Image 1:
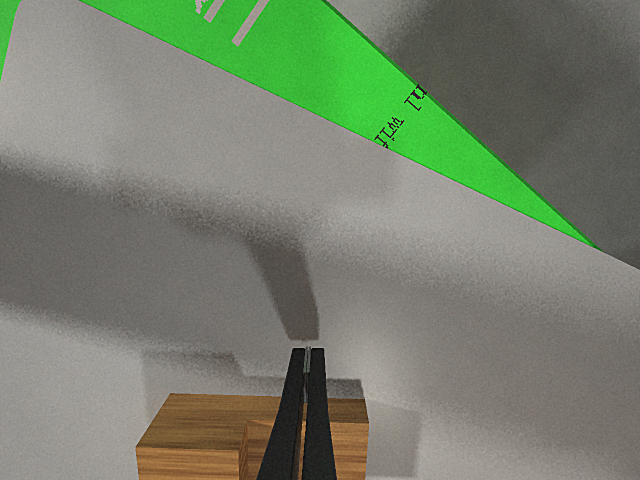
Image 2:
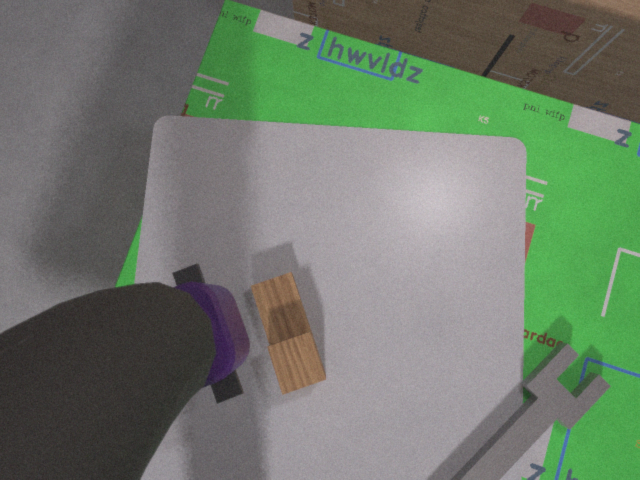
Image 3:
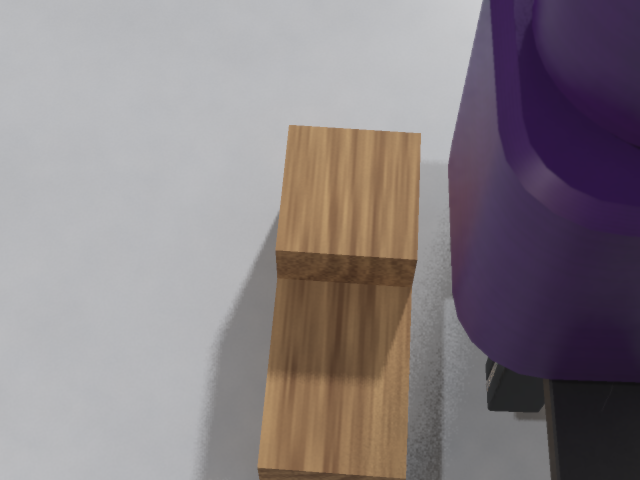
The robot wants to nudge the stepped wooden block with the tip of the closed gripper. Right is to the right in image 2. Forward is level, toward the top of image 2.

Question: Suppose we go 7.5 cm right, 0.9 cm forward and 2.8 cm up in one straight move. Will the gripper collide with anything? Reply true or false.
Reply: false
